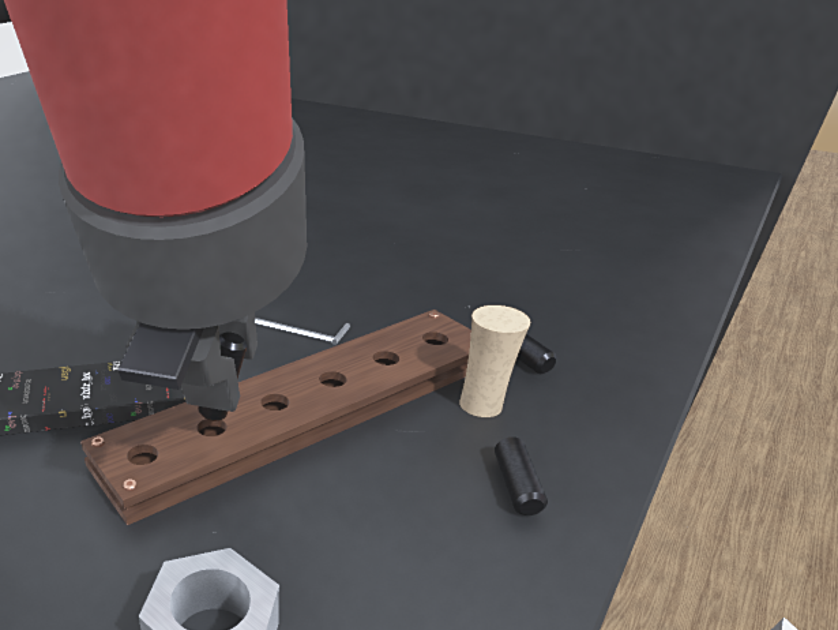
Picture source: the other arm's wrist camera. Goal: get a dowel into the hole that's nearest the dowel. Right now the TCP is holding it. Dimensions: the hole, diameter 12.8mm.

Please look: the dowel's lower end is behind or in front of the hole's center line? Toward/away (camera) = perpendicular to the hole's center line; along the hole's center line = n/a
In front
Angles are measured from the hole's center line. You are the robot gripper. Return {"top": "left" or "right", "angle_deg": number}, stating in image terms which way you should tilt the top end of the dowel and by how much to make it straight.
{"top": "left", "angle_deg": 16}
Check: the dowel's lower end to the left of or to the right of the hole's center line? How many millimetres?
Right, 0.2 mm
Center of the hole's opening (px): [211, 427]
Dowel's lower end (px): [211, 414]
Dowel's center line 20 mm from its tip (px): [222, 374]
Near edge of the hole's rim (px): [212, 436]
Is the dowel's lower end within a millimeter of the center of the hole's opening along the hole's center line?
No
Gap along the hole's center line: 9.4 mm
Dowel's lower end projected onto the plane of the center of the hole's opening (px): [212, 432]
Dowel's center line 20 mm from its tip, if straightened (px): [209, 374]
